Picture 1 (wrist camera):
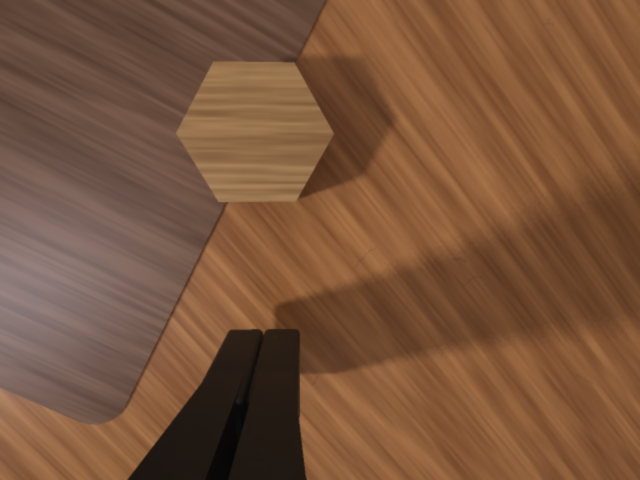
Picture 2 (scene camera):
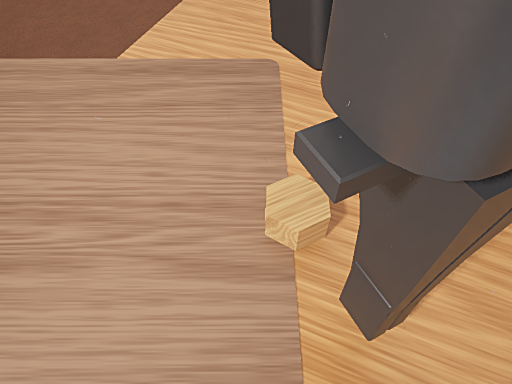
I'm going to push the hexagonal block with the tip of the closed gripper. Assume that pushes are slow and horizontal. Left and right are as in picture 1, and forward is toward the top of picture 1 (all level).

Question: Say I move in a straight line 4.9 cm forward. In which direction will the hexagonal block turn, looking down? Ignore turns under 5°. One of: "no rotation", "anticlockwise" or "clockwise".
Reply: no rotation
